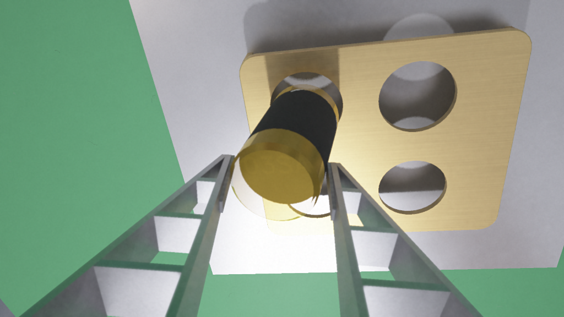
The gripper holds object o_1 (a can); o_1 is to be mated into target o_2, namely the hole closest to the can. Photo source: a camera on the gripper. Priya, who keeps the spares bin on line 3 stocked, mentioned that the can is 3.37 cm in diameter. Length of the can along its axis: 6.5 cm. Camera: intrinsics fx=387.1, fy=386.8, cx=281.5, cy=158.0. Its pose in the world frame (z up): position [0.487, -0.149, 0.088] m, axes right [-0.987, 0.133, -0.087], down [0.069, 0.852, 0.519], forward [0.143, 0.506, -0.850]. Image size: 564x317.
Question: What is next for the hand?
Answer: Swing the can's back end 8° right, pivoting on its leading end. Move the can 3 mm towards the camera. Then guide it straight in.

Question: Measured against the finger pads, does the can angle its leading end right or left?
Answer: Right

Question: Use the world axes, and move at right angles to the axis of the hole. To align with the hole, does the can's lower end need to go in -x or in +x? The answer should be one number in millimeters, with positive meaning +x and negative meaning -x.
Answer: -1

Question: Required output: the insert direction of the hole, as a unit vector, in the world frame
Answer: [0.00, 0.00, -1.00]

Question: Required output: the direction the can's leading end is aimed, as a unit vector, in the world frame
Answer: [-0.14, 0.04, -0.99]
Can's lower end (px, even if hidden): x=305, y=115
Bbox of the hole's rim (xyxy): [270, 71, 342, 139]
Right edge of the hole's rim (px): x=342, y=110
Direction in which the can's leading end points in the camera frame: [0.23, -0.49, 0.84]
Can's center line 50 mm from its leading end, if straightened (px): x=300, y=170
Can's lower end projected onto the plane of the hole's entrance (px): x=305, y=112
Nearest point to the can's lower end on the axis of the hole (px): x=306, y=110
